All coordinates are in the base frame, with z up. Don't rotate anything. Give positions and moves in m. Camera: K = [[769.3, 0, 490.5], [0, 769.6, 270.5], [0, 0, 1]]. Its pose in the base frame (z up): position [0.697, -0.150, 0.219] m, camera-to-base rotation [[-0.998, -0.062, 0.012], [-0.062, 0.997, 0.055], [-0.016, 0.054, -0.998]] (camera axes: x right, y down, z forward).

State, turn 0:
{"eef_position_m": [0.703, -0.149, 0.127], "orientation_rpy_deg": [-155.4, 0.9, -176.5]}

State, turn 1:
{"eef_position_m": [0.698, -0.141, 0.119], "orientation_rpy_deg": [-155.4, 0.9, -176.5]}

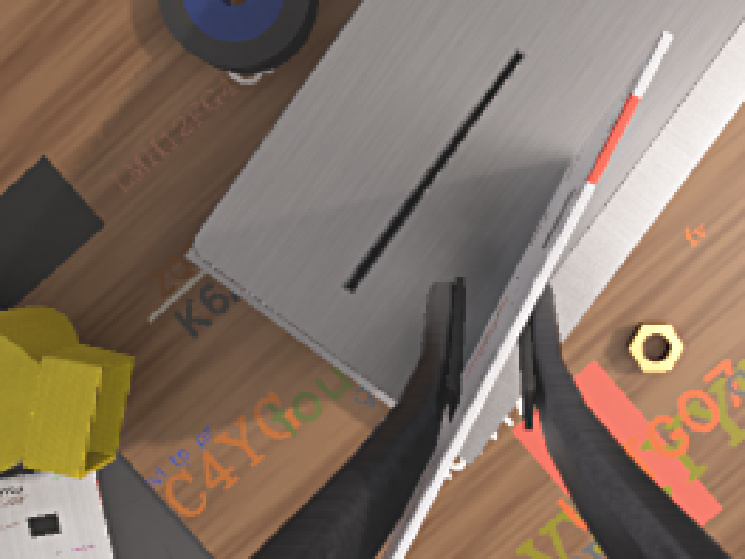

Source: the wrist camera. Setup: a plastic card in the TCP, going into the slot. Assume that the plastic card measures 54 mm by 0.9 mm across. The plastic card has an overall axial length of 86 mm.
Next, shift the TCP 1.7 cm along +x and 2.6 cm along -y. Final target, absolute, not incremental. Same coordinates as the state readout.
[0.715, -0.167, 0.119]
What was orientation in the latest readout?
[-155.4, 0.9, -176.5]
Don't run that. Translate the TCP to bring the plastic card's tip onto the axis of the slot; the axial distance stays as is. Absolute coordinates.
[0.714, -0.161, 0.119]
